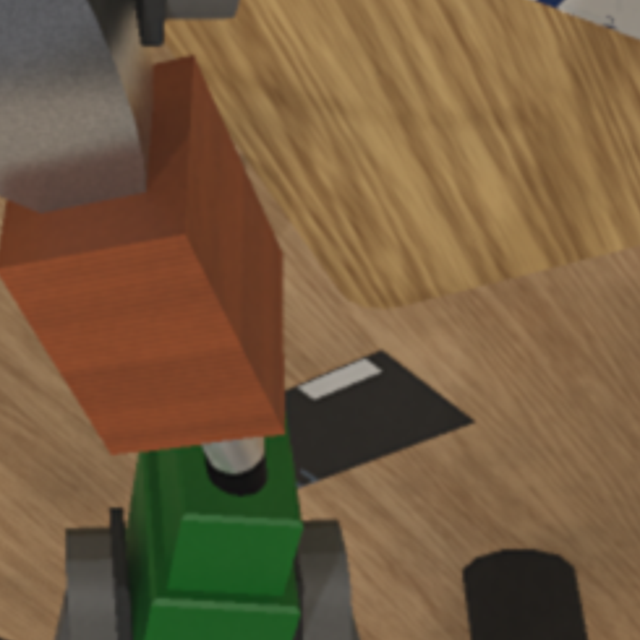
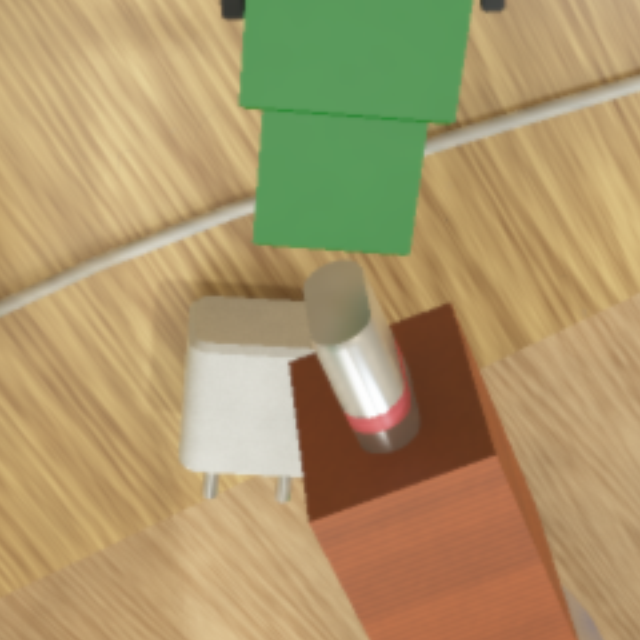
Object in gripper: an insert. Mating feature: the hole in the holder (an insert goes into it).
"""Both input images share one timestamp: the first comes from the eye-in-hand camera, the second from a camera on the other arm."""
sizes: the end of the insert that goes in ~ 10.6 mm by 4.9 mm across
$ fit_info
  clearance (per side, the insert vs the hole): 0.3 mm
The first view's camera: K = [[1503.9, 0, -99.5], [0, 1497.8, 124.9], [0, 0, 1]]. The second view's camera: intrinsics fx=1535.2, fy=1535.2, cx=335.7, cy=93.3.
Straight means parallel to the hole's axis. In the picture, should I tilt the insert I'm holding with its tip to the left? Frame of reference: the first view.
Yes
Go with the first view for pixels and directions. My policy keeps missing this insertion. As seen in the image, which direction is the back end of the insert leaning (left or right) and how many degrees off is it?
Left, 24 degrees
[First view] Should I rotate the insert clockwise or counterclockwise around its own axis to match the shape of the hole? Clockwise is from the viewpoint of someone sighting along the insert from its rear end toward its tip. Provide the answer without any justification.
counterclockwise
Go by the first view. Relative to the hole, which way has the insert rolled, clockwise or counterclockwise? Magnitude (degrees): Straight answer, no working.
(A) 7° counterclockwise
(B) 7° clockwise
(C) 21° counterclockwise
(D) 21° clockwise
B
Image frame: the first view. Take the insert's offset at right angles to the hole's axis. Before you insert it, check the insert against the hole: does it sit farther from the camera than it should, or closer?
Closer
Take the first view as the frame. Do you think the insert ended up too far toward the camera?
Yes
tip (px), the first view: x=238, y=423
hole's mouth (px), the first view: x=233, y=445
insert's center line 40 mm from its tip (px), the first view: x=67, y=101
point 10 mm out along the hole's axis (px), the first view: x=249, y=375
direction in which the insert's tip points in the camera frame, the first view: [0.43, 0.70, 0.57]
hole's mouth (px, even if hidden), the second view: x=331, y=186
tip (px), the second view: x=336, y=301
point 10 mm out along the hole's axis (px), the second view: x=319, y=297
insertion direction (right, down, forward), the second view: [0.09, -0.86, -0.50]
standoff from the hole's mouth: 0.008 m
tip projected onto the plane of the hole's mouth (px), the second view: x=345, y=215
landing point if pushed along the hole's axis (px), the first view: x=226, y=476
